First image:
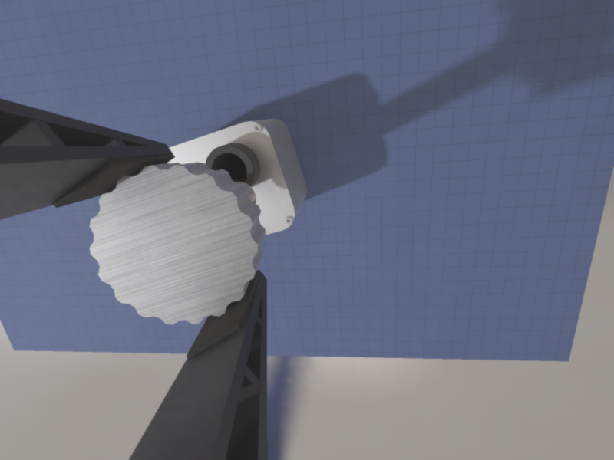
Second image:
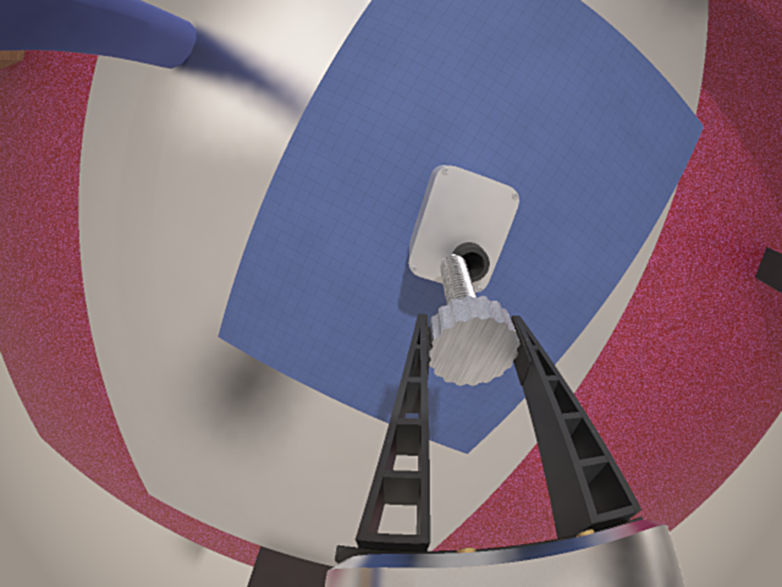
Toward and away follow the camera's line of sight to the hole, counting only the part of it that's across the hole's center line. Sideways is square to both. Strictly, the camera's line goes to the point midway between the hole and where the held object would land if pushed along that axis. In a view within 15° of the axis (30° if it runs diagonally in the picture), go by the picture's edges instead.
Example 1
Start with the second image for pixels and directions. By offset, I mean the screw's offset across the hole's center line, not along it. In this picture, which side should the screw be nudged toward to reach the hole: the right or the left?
It should be nudged toward the right.
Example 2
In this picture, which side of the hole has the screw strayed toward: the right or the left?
It has strayed toward the left.
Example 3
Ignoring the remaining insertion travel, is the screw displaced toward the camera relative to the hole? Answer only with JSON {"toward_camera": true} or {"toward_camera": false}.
{"toward_camera": true}
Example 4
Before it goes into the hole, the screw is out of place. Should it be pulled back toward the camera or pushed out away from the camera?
Pushed out
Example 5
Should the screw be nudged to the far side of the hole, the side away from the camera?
Yes
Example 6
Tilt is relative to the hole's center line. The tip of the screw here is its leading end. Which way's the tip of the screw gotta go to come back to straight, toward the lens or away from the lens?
Away
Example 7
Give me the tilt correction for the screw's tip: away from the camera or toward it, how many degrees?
Away from the camera, 8.7°
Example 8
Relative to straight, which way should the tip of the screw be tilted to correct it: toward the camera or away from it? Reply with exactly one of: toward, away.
away
